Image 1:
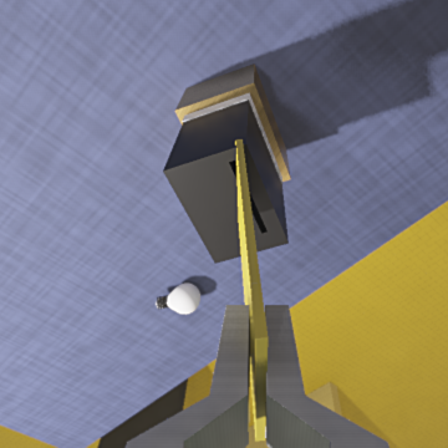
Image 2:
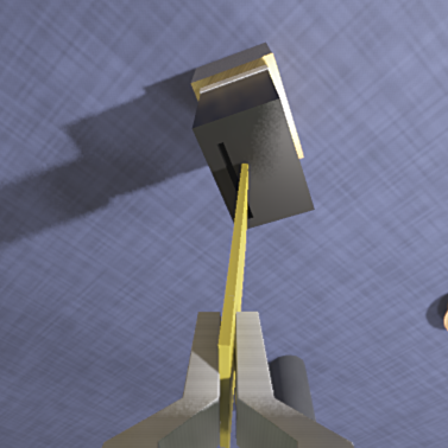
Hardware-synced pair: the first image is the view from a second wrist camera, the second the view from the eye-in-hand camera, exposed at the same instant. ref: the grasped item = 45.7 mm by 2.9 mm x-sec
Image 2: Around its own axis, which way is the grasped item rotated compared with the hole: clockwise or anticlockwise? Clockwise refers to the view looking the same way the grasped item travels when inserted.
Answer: clockwise

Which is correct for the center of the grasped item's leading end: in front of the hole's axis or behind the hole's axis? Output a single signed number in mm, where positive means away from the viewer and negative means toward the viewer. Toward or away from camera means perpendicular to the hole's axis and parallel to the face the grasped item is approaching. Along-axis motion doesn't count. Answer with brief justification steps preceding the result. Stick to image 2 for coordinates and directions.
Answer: Image 2: tip at x=244, y=203, hole at x=236, y=182
Image 1: tip at x=240, y=181, hole at x=249, y=198
Let g be the gap along the axis, d the offset away from image 2's camera, and s the offset to the right in image 2
s ≈ 3.5 mm
In image 2 it looks 10.6 mm out along the axis: 0.51 g + 0.86 d - 0.02 s = 10.6
In image 1 it looks -8.0 mm out along the axis: 0.58 g - 0.81 d + 0.08 s = -8.0
Solving: g = 1.7 mm, d = 11.4 mm
Answer: +11.4

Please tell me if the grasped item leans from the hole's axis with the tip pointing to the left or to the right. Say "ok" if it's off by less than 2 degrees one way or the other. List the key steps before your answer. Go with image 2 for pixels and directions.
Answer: Tip at x=244, y=203
50 mm back along its center line: x=237, y=273
If it were straight, that would be at x=249, y=275
The difference has a component of 11.7 px to the left
At about 2.58 px/mm, that's 11.7 / 2.58 = 4.5 mm
Its rear end leans asin(4.5 / 50) = 5° that way, so its tip points to the right
Answer: right

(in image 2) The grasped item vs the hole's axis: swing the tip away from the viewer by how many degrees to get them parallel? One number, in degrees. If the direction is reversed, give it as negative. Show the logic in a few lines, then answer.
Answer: Tip at x=244, y=203
50 mm back along its center line: x=237, y=273
If it were straight, that would be at x=249, y=275
The difference has a component of 1.6 px toward the viewer
At about 1.92 px/mm, that's 1.6 / 1.92 = 0.8 mm
Its rear end leans asin(0.8 / 50) = 1° that way, so its tip points away from the viewer
Answer: -1

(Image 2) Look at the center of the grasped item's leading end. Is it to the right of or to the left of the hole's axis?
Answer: right
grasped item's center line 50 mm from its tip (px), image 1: x=247, y=257
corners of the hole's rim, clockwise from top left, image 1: x=228, y=162, x=235, y=159, x=267, y=231, x=261, y=233
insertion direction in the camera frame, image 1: [0.00, -0.48, 0.88]
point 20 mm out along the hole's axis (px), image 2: x=236, y=205
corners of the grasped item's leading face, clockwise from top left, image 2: x=242, y=163, x=248, y=163, x=246, y=239, x=240, y=239
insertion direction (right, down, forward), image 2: [0.00, -0.46, 0.89]
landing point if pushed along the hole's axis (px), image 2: x=244, y=201
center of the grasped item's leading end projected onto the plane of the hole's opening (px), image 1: x=240, y=179
